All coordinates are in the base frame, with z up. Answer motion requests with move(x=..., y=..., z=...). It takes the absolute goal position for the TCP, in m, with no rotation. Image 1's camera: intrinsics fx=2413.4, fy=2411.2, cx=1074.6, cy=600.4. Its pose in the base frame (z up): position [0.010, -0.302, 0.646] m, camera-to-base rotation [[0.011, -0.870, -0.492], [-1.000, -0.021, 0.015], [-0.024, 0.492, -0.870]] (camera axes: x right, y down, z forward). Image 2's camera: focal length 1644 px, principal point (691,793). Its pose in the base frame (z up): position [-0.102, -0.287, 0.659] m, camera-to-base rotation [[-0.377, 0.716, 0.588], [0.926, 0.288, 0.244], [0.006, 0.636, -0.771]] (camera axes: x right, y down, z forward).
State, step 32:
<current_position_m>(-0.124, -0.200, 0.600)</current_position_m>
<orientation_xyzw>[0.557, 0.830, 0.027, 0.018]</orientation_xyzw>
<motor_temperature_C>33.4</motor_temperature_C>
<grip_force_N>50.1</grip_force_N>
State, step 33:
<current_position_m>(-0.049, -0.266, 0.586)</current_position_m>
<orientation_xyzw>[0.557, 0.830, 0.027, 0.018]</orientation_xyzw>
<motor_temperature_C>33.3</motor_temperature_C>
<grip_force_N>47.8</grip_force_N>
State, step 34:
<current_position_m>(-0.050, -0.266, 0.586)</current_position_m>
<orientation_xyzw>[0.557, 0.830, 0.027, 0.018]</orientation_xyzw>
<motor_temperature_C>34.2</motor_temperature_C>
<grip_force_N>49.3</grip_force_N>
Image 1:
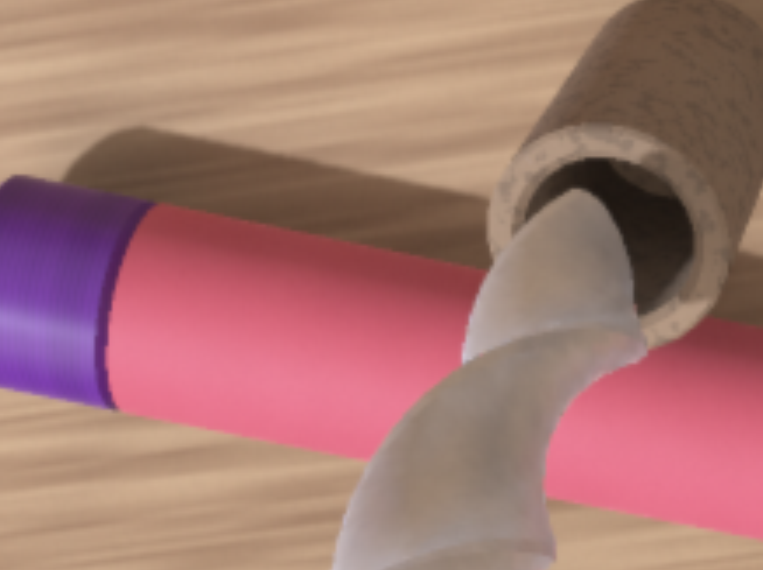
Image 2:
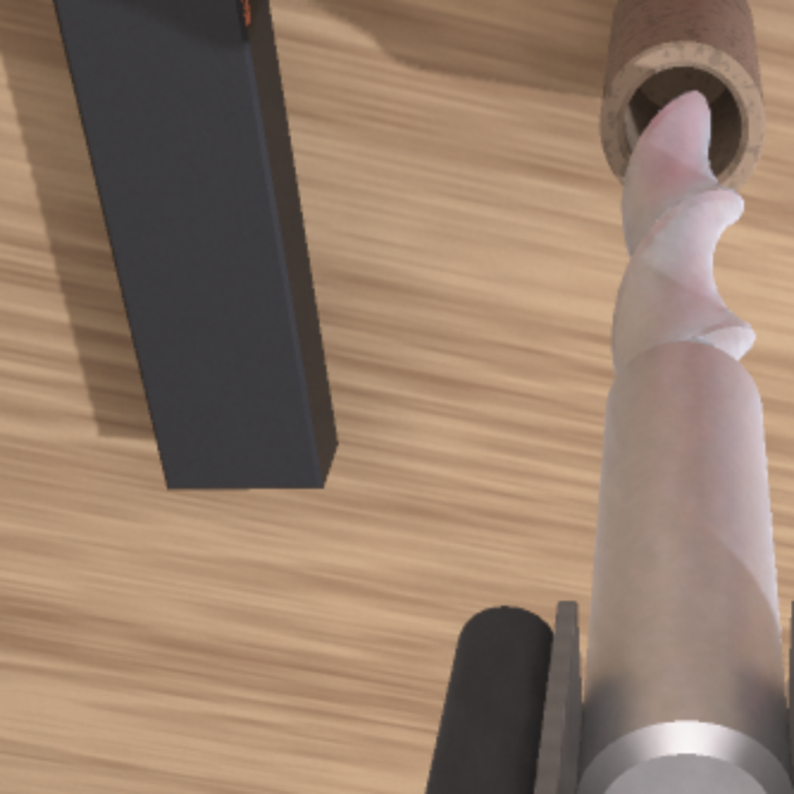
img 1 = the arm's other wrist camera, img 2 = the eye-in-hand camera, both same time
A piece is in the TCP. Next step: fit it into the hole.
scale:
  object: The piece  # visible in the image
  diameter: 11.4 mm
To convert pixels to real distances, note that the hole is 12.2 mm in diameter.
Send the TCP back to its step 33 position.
move(x=-0.049, y=-0.266, z=0.586)
